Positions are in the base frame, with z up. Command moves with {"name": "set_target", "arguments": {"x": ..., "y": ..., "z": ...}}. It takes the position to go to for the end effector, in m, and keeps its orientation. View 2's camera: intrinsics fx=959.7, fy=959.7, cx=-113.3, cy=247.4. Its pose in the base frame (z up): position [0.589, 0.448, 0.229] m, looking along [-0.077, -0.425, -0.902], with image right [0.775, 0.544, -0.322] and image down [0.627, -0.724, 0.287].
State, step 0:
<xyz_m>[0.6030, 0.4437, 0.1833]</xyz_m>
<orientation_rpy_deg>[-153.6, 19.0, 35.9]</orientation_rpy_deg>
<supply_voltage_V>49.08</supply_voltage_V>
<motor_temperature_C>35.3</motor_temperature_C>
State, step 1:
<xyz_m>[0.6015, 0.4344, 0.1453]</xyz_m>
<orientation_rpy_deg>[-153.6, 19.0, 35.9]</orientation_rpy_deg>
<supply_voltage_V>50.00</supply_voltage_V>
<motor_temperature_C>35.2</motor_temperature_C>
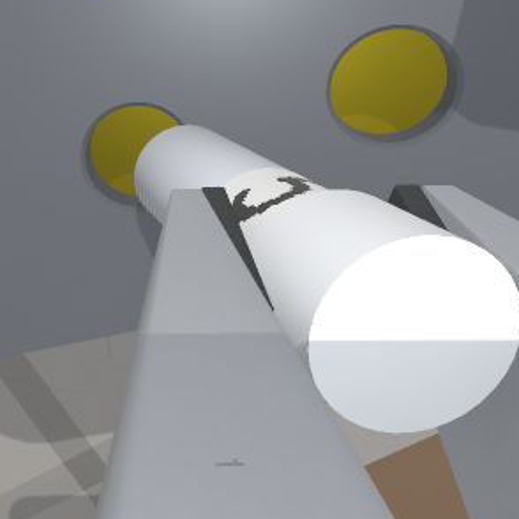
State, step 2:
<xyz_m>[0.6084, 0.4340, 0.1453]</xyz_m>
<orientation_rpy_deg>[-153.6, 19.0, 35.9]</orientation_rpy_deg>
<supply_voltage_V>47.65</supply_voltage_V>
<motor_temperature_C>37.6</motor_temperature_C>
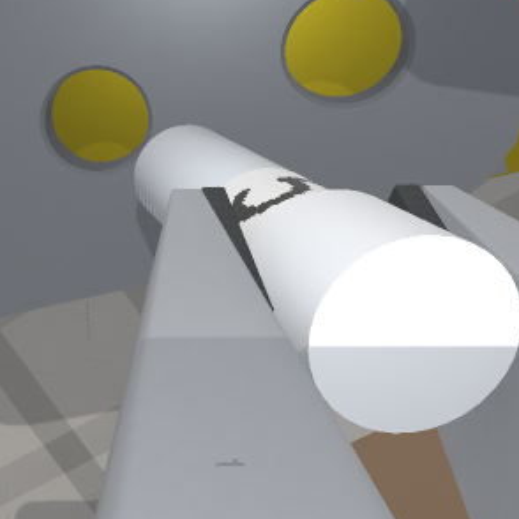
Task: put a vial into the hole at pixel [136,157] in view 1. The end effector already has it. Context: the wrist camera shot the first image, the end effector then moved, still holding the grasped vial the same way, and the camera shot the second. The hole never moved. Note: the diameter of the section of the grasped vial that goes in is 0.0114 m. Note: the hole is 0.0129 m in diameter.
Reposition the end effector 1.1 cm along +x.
{"name": "set_target", "arguments": {"x": 0.6194, "y": 0.4340, "z": 0.1453}}
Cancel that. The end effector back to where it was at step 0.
{"name": "set_target", "arguments": {"x": 0.6030, "y": 0.4437, "z": 0.1833}}
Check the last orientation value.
[-153.6, 19.0, 35.9]
